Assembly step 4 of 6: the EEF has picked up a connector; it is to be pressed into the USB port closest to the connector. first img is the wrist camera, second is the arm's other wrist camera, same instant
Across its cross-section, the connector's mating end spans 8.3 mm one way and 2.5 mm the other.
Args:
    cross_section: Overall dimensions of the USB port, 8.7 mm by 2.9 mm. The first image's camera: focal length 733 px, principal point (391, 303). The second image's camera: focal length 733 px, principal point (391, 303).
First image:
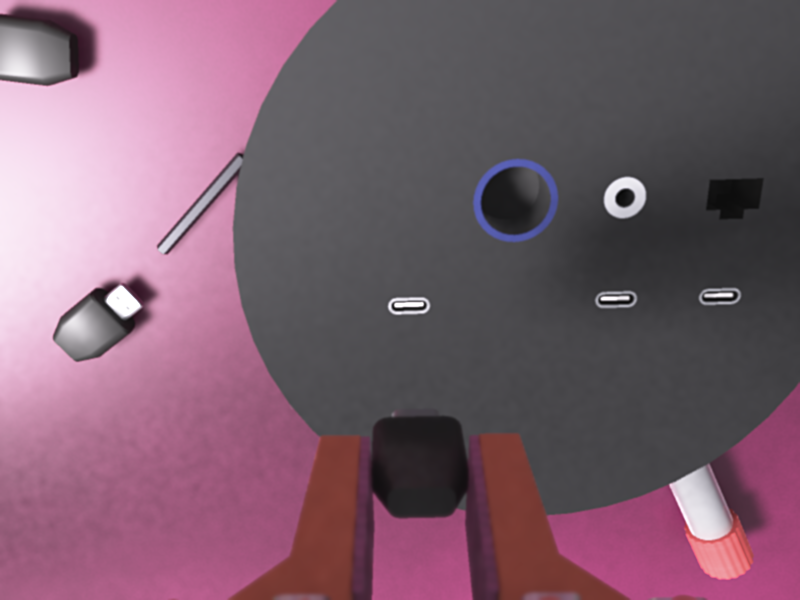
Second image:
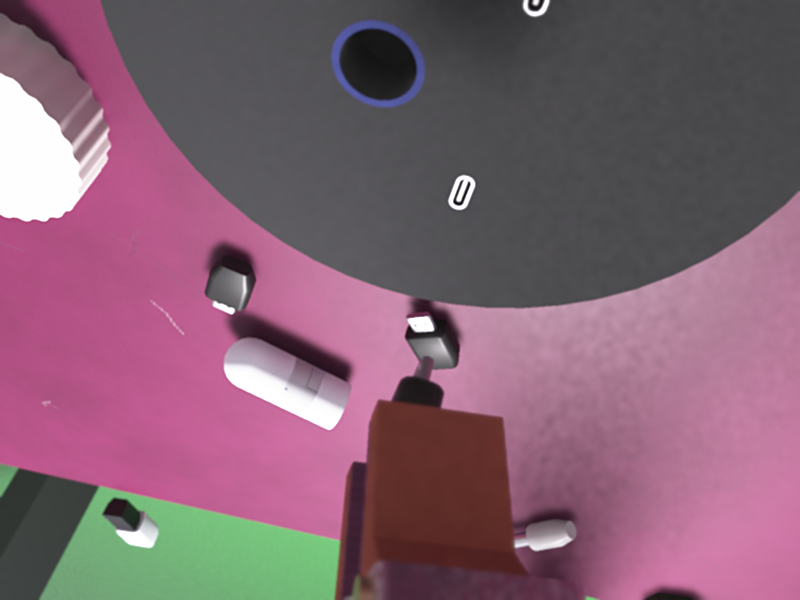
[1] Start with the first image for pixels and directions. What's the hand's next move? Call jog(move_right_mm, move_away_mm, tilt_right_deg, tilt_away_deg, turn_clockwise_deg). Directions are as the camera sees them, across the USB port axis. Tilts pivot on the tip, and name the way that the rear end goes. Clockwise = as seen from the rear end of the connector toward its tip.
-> jog(0.1, -1.4, 0, 0, -1)
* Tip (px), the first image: (415, 414)
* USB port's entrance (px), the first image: (409, 305)
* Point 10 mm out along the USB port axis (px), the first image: (410, 322)
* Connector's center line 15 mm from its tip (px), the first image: (419, 462)
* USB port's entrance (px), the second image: (461, 192)
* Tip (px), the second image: (423, 367)
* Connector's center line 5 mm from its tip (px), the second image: (418, 390)
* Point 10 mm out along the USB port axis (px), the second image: (453, 222)
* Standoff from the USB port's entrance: 48.5 mm
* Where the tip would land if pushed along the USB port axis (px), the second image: (467, 194)
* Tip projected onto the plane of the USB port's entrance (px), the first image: (408, 311)
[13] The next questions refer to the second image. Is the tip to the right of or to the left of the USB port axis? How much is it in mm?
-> 1.3 mm right
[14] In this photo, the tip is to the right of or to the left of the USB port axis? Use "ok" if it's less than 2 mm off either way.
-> ok
